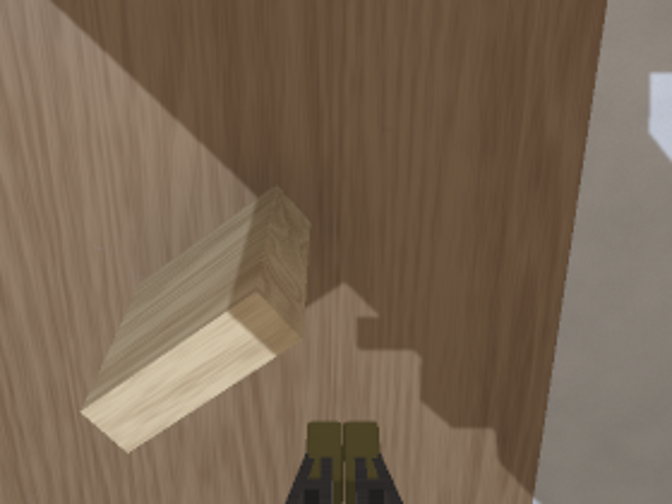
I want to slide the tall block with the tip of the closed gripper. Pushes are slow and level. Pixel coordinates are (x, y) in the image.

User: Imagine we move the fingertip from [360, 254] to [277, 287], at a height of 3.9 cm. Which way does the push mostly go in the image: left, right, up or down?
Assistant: left

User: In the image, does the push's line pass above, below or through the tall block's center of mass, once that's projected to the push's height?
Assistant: Through it

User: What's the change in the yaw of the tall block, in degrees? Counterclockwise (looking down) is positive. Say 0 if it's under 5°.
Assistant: 0
